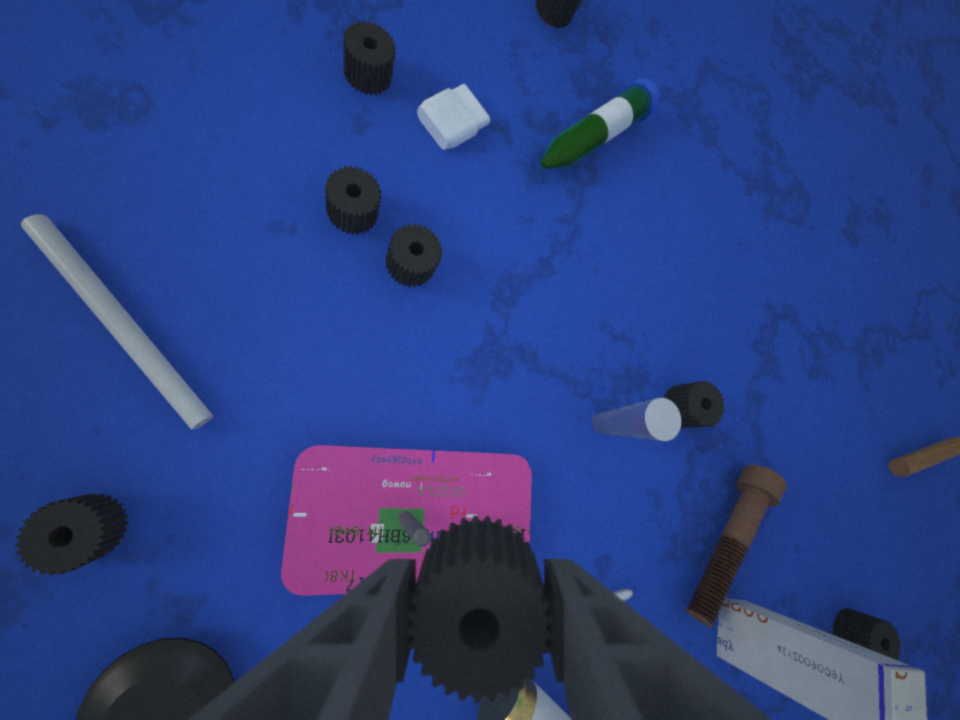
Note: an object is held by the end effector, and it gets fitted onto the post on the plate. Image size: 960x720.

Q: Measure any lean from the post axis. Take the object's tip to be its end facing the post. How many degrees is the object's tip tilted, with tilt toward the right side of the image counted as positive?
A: 17°

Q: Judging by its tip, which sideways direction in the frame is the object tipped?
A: Right

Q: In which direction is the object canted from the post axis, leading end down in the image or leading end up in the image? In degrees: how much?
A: 10° up

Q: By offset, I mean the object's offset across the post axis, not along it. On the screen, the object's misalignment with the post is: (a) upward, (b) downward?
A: (a) upward

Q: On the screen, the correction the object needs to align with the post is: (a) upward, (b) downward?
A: (b) downward

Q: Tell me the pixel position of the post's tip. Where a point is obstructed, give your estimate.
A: (422, 538)

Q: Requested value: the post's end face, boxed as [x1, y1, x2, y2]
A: [417, 533, 427, 544]

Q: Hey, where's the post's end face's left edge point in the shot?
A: (417, 538)

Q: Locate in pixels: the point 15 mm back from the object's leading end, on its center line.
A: (479, 607)

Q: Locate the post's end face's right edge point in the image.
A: (427, 538)

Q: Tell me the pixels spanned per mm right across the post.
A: 2.5

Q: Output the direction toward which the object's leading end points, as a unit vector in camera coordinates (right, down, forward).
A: [0.00, 0.00, 1.00]

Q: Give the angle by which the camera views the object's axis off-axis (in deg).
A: 25

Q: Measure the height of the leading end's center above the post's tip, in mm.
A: 74.9

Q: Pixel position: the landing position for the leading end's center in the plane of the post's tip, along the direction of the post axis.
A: (424, 521)

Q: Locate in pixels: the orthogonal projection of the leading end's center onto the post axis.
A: (477, 602)

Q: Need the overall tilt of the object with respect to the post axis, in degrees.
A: 20
